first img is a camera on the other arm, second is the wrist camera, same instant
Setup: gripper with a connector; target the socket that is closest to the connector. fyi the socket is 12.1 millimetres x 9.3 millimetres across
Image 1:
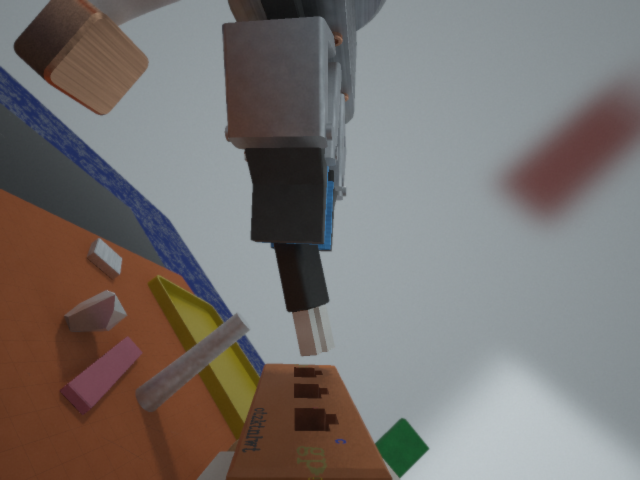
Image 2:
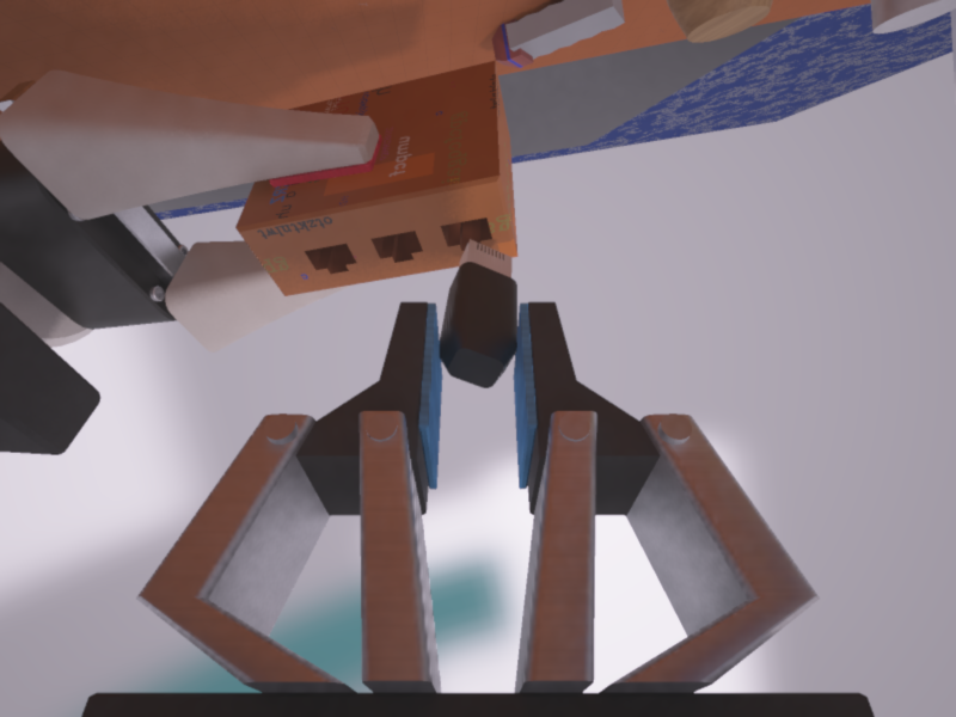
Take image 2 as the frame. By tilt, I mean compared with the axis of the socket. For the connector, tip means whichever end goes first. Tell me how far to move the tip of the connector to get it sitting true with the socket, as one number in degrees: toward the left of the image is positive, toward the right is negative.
3.2°
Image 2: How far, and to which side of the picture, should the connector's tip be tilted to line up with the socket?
3.2° to the left
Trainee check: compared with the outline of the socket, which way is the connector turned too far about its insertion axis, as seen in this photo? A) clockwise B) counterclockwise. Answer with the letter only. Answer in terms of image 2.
A
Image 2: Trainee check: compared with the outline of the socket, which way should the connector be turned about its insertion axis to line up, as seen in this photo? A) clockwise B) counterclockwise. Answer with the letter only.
B
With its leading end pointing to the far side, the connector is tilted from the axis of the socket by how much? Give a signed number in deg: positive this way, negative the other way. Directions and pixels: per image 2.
14.5
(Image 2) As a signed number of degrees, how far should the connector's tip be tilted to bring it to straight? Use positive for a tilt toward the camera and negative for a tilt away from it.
+14.5°
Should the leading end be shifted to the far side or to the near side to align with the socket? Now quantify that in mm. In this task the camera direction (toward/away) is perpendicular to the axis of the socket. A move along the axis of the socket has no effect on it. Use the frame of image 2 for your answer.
3.3 mm to the near side
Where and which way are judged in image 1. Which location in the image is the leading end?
(317, 350)
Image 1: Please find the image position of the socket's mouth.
(304, 372)
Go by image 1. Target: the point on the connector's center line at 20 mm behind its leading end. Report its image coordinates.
(306, 293)
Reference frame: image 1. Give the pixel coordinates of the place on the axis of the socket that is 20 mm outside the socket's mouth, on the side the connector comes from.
(307, 310)
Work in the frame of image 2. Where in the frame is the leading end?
(485, 258)
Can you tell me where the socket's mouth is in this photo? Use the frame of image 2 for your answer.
(466, 232)
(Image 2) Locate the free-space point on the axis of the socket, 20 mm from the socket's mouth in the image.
(465, 287)
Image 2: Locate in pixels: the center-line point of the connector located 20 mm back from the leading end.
(482, 299)
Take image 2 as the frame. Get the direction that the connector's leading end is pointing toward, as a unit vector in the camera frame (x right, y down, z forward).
[0.05, -0.61, 0.79]
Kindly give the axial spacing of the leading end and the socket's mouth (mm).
6.1
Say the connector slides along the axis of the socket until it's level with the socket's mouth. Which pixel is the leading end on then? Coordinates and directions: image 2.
(485, 242)
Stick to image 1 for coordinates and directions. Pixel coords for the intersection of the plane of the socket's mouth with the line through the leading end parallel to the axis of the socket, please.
(316, 369)
